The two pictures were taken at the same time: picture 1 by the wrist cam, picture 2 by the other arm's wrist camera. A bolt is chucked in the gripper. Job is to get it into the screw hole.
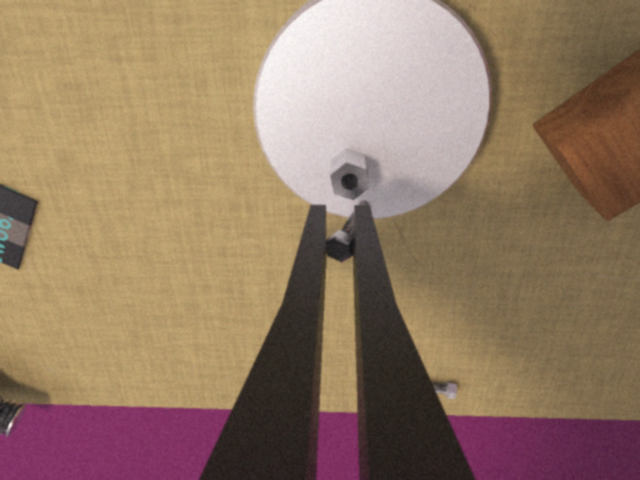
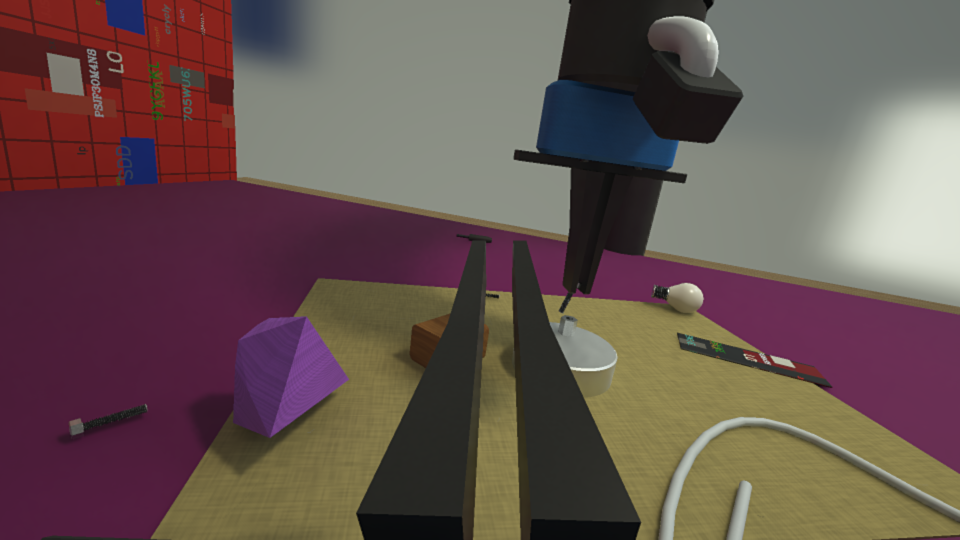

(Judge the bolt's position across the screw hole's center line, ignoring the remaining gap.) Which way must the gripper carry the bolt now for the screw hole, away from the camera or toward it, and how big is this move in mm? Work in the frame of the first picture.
Toward the camera, 7 mm.
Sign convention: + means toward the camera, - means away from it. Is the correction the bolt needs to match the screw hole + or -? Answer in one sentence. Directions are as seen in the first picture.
The correction is +.
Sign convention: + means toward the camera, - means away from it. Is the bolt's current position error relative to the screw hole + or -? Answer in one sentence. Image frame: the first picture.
The error is -.
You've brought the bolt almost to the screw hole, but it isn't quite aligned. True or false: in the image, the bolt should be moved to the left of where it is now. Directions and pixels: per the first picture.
True
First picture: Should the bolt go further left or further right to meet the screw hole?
left
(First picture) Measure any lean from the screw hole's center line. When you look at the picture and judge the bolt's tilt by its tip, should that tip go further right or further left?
The tip should go further left.
